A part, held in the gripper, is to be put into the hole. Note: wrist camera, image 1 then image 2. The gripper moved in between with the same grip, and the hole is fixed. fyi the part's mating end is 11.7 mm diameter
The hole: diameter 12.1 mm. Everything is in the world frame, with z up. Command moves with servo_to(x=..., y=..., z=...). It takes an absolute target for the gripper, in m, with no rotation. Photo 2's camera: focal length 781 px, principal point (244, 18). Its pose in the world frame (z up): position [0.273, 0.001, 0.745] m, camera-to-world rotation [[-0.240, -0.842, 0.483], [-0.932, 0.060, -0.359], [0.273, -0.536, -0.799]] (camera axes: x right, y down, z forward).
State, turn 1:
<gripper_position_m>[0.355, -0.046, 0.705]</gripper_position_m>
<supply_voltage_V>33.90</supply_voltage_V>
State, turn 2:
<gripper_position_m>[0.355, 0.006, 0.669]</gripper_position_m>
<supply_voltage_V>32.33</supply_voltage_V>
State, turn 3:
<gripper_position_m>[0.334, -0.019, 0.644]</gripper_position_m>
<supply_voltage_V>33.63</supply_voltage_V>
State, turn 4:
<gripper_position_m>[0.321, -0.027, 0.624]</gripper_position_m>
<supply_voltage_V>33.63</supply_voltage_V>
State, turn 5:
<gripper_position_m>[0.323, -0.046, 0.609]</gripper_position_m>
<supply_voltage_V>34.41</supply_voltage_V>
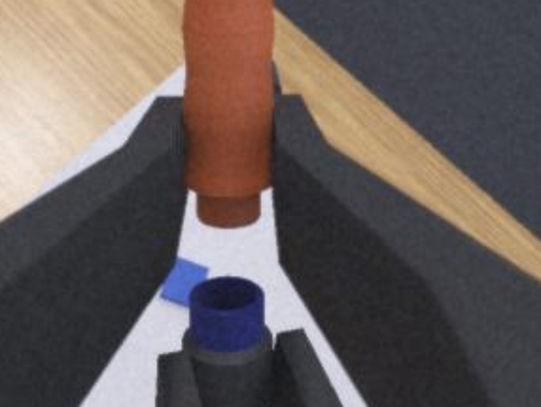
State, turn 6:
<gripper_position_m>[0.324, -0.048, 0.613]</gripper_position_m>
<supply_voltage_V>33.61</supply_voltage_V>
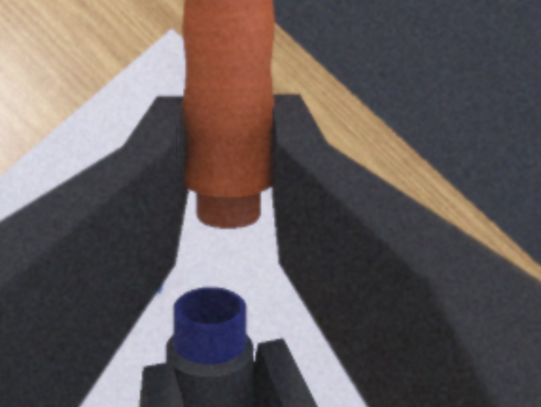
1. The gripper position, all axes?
[0.324, -0.048, 0.613]
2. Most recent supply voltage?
33.61 V
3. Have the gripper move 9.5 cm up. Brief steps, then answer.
Now at [0.324, -0.048, 0.613]
Move by [0.000, 0.000, 0.095]
x: 0.324 + 0.000 = 0.324
y: -0.048 + 0.000 = -0.048
z: 0.613 + 0.095 = 0.708
So: servo_to(x=0.324, y=-0.048, z=0.708)
